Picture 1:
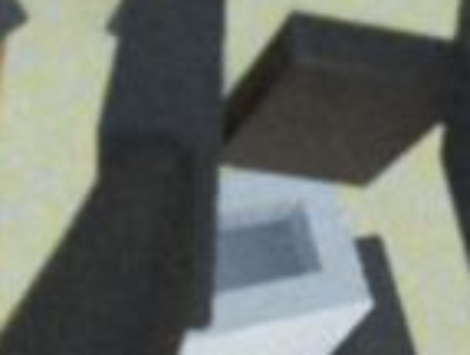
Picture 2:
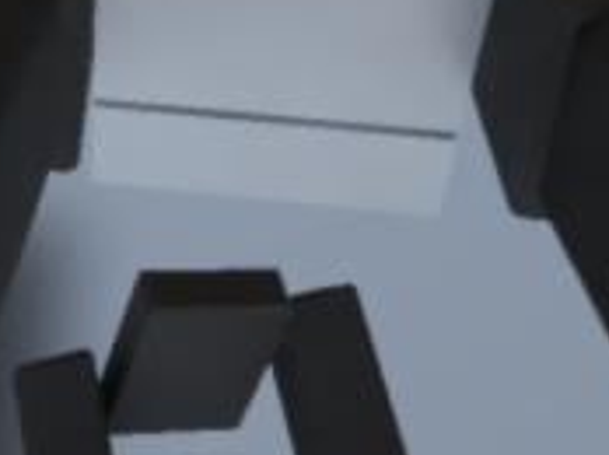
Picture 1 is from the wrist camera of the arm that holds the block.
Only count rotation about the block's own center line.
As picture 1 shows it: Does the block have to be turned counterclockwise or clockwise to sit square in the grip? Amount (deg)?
Clockwise, 2.3°
